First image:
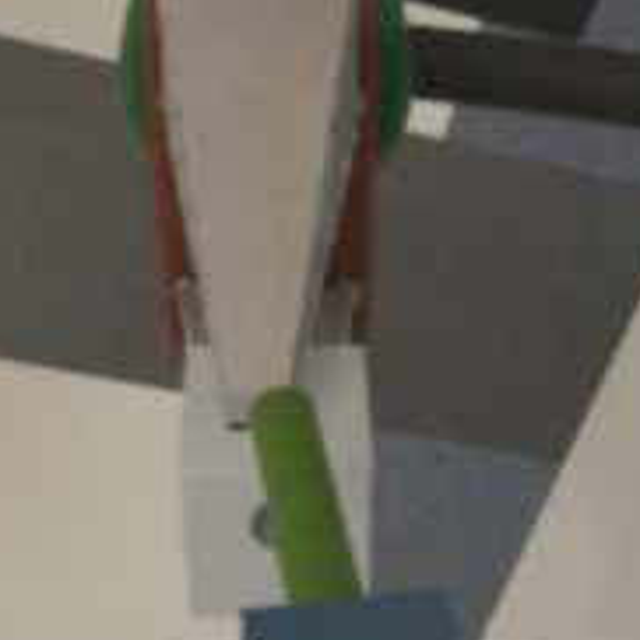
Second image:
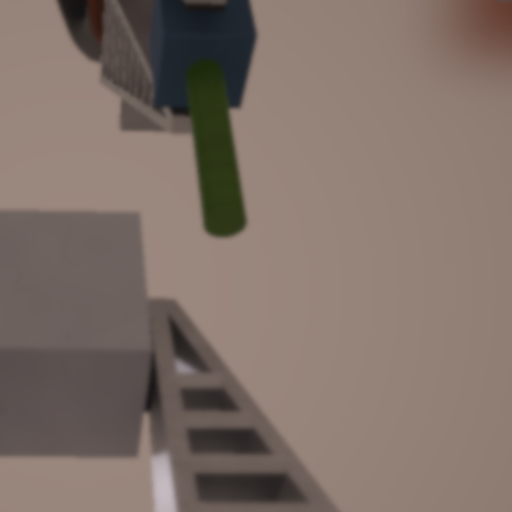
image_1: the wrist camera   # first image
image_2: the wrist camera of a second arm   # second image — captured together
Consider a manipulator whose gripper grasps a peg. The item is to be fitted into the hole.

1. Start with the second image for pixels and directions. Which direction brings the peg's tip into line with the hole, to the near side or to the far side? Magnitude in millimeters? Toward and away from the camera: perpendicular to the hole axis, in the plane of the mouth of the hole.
near side, 3.9 mm

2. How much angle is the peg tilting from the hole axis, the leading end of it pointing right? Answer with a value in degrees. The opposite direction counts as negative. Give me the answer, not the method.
-1

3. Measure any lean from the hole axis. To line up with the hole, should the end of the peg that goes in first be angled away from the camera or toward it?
toward

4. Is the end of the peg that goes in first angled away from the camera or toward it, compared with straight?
away

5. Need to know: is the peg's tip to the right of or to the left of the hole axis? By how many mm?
right, 23.5 mm

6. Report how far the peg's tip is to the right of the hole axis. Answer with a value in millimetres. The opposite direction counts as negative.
23.5
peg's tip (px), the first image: [281, 414]
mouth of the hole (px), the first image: [284, 526]
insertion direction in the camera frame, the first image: [-0.06, -0.70, 0.71]
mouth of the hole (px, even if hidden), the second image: [79, 263]
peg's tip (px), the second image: [225, 223]
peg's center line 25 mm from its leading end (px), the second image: [210, 120]
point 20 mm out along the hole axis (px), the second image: [78, 183]
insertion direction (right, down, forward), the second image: [0.00, 0.70, -0.71]
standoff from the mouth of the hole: 10.1 mm
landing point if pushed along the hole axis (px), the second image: [233, 265]
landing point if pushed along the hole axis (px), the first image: [281, 360]
